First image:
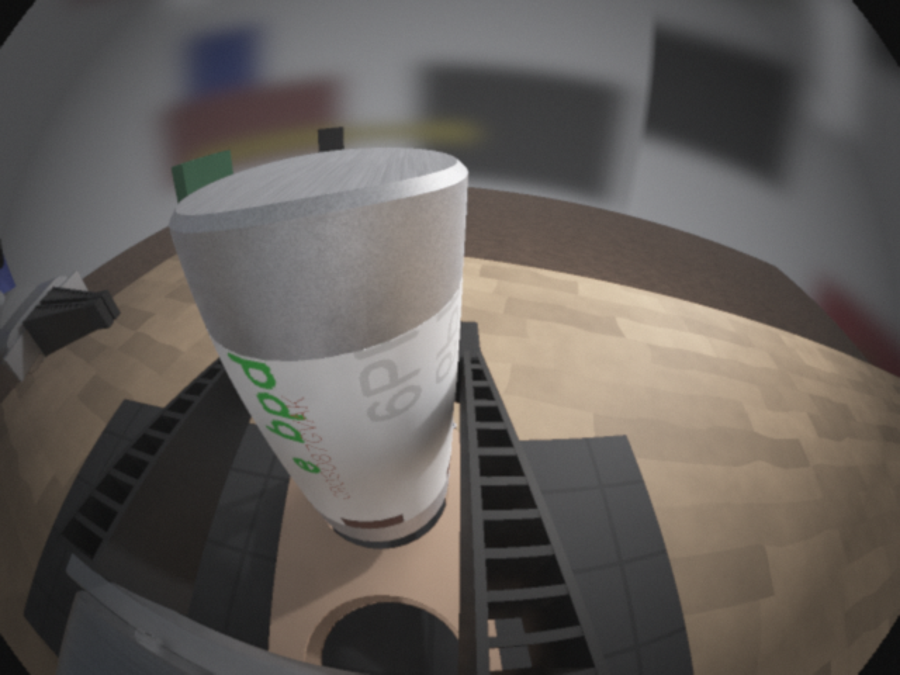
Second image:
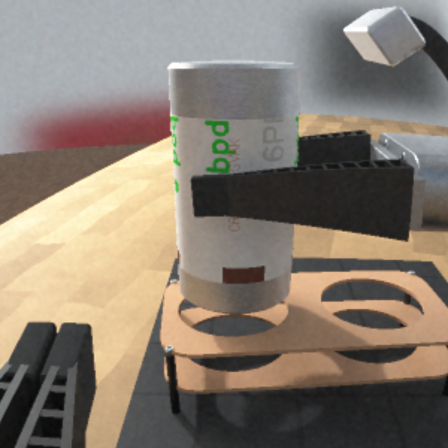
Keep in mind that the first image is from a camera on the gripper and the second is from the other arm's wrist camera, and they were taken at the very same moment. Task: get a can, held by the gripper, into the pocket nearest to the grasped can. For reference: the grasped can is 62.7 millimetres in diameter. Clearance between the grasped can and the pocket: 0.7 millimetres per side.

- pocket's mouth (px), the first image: (381, 486)
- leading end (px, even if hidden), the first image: (378, 476)
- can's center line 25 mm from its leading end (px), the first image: (369, 447)
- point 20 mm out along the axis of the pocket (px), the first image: (376, 465)
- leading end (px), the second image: (234, 288)
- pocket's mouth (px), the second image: (233, 307)
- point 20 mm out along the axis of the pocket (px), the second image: (232, 276)
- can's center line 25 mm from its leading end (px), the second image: (235, 247)
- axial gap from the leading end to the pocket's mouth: 12.5 mm
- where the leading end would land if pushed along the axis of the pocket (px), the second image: (235, 307)
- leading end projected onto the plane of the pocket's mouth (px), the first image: (381, 488)
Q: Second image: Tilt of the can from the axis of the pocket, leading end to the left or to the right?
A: left
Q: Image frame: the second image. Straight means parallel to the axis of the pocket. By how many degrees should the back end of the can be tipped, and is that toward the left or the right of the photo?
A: 2°, toward the left.
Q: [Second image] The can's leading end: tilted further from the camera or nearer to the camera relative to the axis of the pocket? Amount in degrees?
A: further, 1 deg
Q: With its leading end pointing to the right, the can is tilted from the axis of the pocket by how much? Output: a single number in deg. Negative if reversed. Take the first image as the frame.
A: 1
